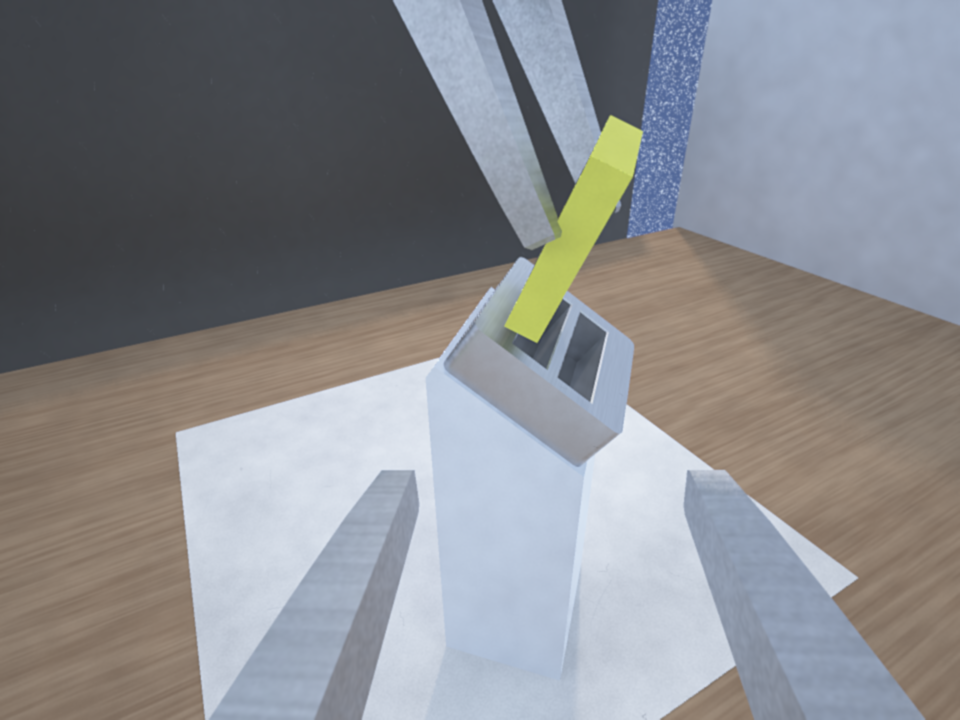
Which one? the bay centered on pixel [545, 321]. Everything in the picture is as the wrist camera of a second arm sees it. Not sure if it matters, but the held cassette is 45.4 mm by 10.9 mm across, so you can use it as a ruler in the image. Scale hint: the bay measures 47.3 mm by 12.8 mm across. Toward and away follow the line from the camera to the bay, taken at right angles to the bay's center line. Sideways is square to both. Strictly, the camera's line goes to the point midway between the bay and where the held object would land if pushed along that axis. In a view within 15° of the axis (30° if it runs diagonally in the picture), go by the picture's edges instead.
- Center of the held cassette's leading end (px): [536, 298]
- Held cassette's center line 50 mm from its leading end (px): [612, 155]
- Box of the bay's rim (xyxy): [513, 283, 571, 368]
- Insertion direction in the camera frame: [-0.52, 0.63, 0.58]
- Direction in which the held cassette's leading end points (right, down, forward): [-0.35, 0.70, 0.63]
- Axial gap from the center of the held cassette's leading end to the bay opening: 5.8 mm
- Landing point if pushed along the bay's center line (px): [526, 310]

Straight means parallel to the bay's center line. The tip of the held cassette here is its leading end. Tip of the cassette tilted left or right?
Right

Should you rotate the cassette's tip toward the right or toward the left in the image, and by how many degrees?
Toward the left, 10°

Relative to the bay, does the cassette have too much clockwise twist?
No.

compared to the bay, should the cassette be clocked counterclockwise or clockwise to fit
clockwise

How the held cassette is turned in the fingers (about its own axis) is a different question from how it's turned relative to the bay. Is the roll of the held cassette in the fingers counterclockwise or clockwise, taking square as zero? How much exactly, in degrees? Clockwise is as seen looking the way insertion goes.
Counterclockwise, 17 degrees
